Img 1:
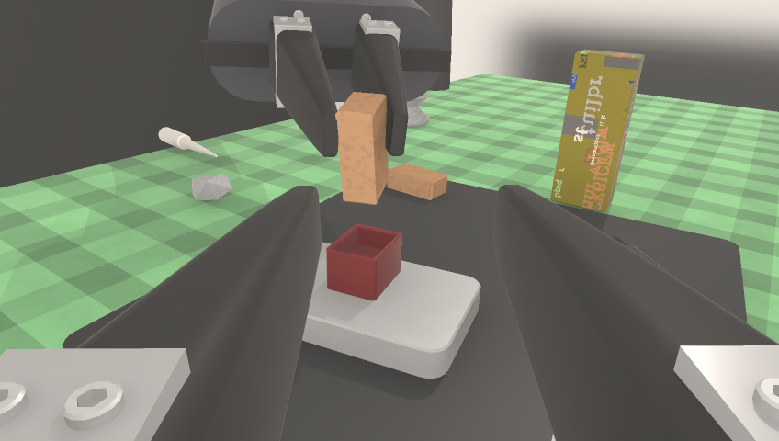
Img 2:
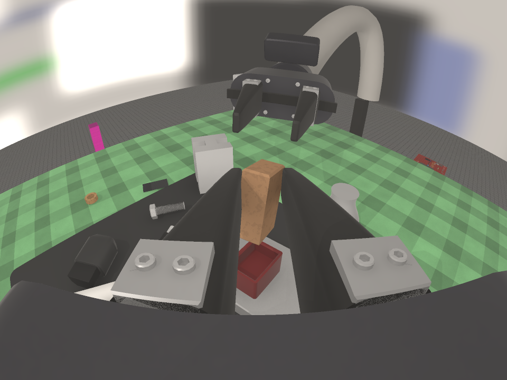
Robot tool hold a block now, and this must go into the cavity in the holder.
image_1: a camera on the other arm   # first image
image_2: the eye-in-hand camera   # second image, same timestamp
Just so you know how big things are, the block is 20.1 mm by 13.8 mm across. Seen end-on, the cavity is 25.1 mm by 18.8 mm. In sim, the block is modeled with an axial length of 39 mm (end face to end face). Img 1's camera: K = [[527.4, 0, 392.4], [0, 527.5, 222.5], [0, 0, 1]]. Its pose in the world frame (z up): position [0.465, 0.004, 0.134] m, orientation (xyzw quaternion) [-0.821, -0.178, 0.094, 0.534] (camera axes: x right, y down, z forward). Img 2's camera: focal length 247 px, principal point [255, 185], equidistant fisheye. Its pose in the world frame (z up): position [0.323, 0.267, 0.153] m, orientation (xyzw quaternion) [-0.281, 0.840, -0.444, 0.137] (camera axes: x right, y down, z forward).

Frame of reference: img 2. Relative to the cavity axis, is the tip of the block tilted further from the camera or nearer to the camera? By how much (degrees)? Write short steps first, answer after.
Tip at [255, 232]
30 mm back along its center line: [262, 183]
If it were straight, that would be at [256, 188]
The difference has a component of 6.3 px further from the camera
At about 1.18 px/mm, that's 6.3 / 1.18 = 5.3 mm
Its rear end leans asin(5.3 / 30) = 10° that way, so its tip points nearer to the camera
Answer: Nearer, 10 degrees

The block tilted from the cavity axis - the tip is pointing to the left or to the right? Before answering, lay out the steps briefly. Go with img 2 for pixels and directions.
Tip at [255, 232]
30 mm back along its center line: [262, 183]
If it were straight, that would be at [256, 188]
The difference has a component of 5.9 px to the right
At about 2.07 px/mm, that's 5.9 / 2.07 = 2.9 mm
Its rear end leans asin(2.9 / 30) = 6° that way, so its tip points to the left
Answer: Left

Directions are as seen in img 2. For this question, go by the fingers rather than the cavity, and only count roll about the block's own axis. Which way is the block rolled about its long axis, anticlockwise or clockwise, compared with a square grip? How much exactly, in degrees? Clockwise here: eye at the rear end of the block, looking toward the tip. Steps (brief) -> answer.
Across its tip, its midline runs from [245, 229] to [265, 236]
Square in the fingers, that would run from [244, 231] to [266, 233]
So it's rolled about 26° clockwise
Answer: Clockwise, 26 degrees

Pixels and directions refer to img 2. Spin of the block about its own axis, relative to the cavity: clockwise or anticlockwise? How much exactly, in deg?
Anticlockwise, 10 degrees
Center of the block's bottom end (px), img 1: [366, 191]
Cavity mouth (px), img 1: [365, 241]
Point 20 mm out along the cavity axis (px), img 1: [366, 198]
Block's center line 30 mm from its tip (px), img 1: [362, 124]
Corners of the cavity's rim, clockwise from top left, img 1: [332, 248], [358, 226], [396, 234], [372, 258]
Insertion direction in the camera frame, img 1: [-0.04, 0.91, 0.41]
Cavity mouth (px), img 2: [254, 258]
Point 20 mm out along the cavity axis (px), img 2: [255, 236]
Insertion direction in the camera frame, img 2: [-0.02, 0.82, 0.57]
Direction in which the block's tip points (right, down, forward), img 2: [-0.12, 0.90, 0.41]
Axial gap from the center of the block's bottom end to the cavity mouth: 23.0 mm
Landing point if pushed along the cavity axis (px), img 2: [254, 258]
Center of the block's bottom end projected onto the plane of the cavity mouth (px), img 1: [365, 241]

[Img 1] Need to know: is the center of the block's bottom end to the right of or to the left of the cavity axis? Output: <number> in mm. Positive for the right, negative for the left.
0.2
